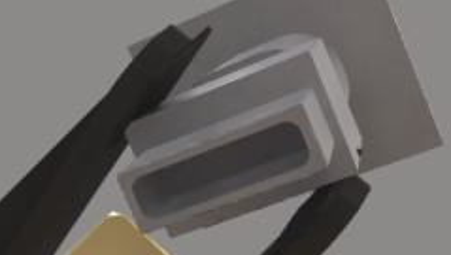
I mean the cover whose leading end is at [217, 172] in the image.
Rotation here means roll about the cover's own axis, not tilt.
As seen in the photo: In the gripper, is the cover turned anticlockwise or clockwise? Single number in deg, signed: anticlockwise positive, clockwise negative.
-29
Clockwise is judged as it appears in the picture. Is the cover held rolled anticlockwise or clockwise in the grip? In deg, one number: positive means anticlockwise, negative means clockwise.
-29
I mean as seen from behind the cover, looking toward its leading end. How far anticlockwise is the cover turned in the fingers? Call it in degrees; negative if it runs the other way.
29
